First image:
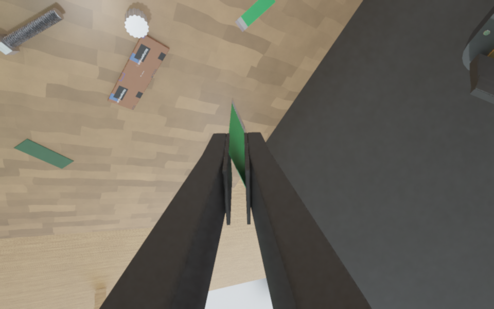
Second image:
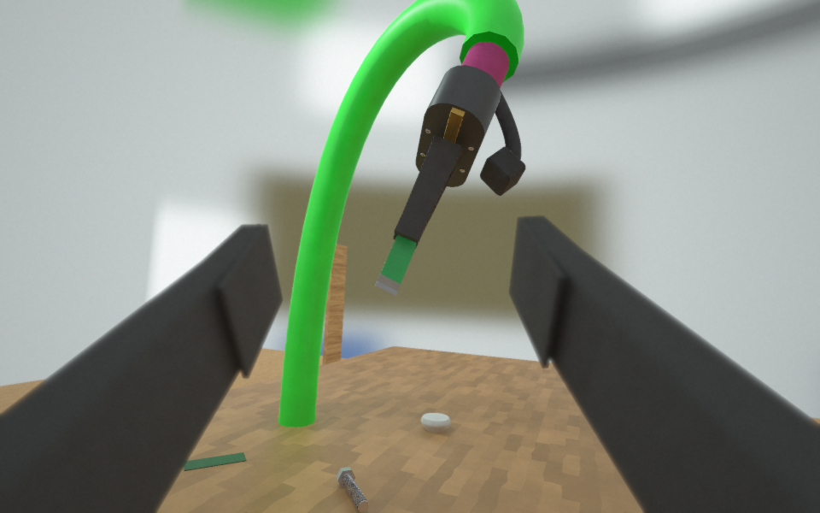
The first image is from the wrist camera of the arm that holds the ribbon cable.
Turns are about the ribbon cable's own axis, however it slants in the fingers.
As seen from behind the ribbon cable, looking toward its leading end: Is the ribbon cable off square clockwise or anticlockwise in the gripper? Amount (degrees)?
20 deg anticlockwise
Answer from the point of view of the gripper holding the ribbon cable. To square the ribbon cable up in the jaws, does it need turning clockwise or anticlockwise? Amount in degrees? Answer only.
20 deg clockwise
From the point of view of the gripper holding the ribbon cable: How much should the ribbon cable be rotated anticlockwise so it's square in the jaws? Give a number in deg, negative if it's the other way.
-20
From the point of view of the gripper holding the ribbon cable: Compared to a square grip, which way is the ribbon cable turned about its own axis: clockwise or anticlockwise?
Anticlockwise
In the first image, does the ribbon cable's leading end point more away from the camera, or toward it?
Away
